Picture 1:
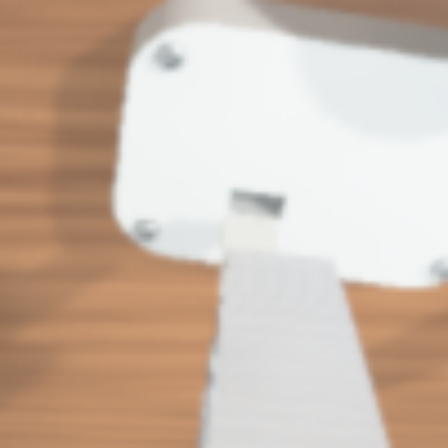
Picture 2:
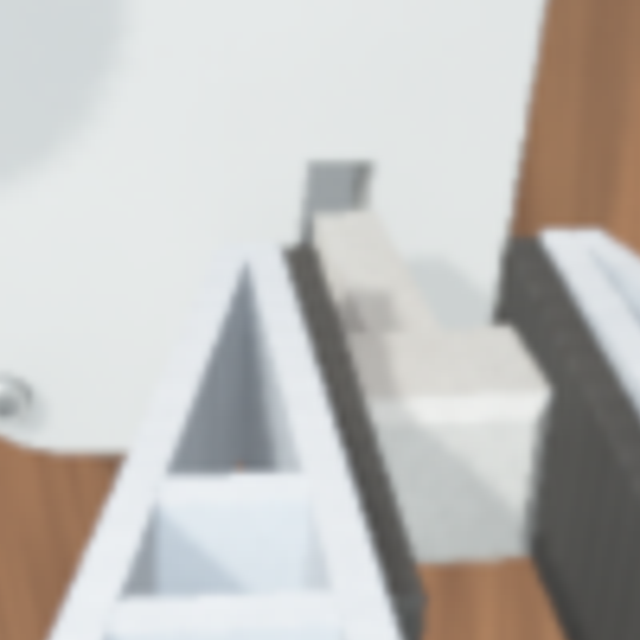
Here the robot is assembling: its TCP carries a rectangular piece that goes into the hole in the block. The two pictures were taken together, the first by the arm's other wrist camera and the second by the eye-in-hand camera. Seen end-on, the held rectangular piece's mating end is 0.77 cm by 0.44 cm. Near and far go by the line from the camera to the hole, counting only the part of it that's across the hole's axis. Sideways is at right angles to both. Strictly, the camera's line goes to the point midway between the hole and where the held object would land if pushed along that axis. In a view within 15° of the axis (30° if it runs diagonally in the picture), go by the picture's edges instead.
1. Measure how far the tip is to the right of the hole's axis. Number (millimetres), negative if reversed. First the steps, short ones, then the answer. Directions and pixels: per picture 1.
Tip at [247, 226], hole at [255, 206]
Gap along the axis ≈ 5.2 mm
Pushed straight in, it lands at [248, 203]
Its miss has a component of 7.1 px to the left
Scale that way ≈ 6.63 px/mm
Offset = 7.1 / 6.63 = 1.1 mm
Answer: -1.1
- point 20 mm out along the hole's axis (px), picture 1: [253, 301]
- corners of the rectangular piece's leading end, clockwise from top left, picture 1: [223, 213], [275, 217], [271, 238], [220, 235]
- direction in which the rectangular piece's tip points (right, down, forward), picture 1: [-0.06, -0.69, 0.72]
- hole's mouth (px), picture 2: [337, 214]
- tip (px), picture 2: [342, 262]
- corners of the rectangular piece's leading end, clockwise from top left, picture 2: [313, 213], [376, 210], [370, 309], [310, 312]
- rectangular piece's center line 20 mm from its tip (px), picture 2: [406, 400]
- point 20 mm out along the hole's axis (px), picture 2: [387, 357]
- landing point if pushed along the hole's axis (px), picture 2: [331, 228]
